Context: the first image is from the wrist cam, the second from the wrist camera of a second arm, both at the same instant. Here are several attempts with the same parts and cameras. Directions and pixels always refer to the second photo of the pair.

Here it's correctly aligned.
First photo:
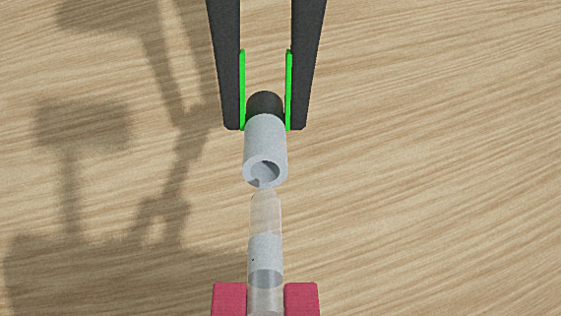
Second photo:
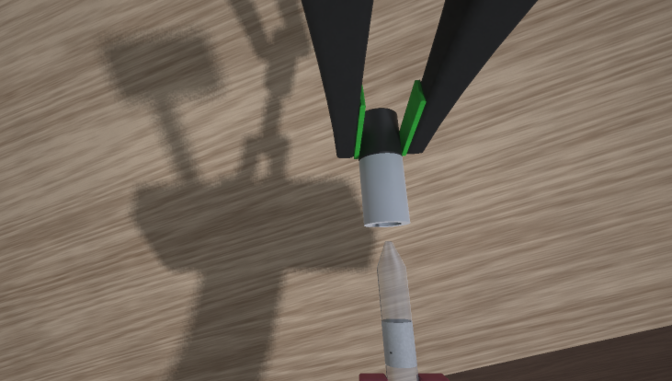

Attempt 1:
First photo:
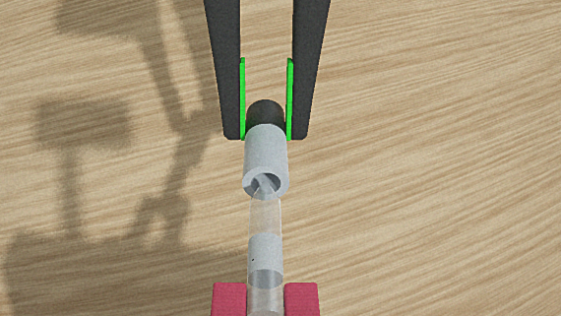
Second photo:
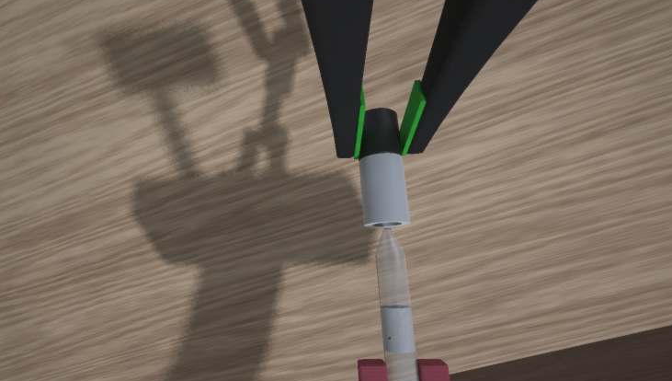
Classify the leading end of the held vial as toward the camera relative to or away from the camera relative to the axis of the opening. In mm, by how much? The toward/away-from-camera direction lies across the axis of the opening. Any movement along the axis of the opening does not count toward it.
Toward, 1.6 mm
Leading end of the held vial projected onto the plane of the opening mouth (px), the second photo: (386, 223)

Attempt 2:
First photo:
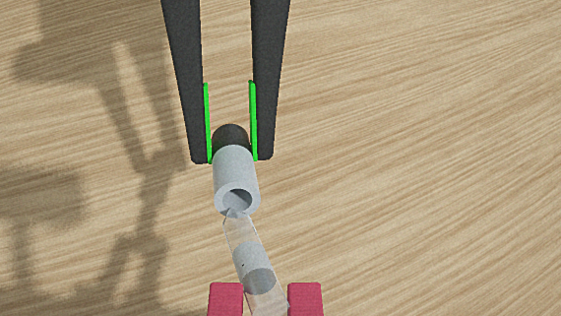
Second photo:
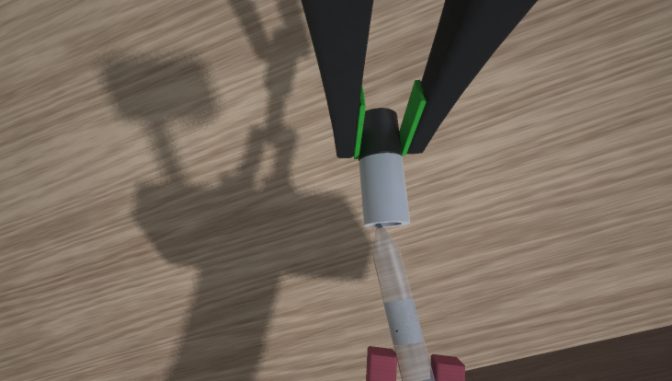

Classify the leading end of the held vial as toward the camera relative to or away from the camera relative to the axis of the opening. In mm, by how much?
Away, 3.8 mm
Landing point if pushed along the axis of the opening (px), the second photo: (379, 226)

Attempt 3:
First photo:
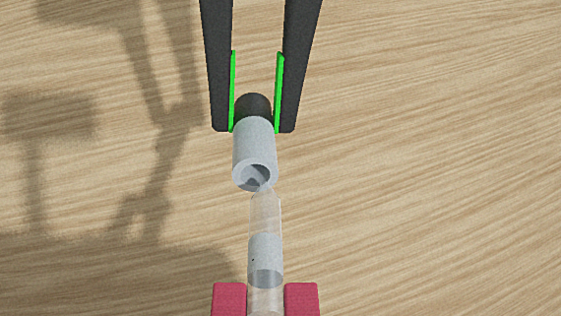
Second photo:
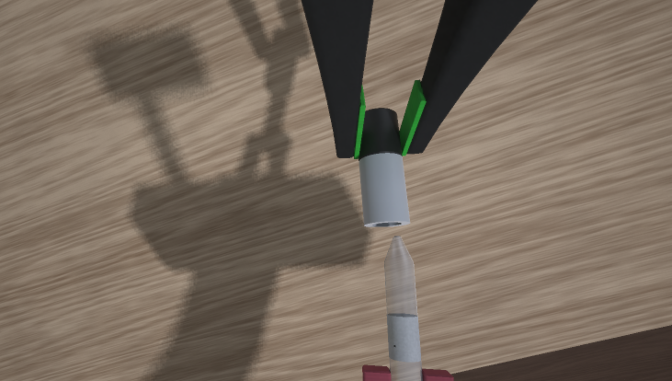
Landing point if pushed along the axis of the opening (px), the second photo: (395, 224)

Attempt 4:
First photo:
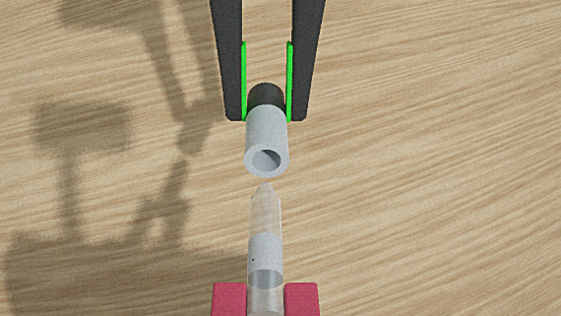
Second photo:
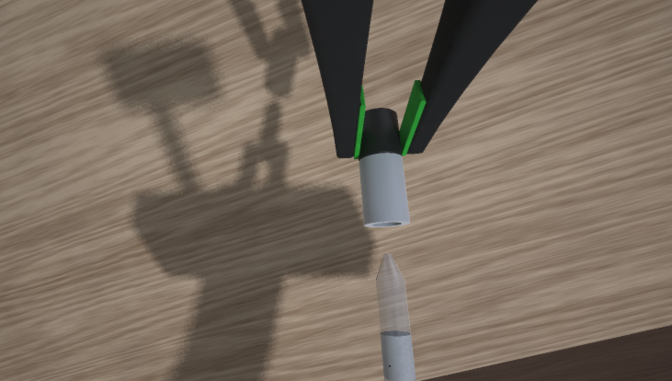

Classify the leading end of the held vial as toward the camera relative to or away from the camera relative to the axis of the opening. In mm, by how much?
Away, 1.5 mm
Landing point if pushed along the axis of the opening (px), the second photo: (384, 225)
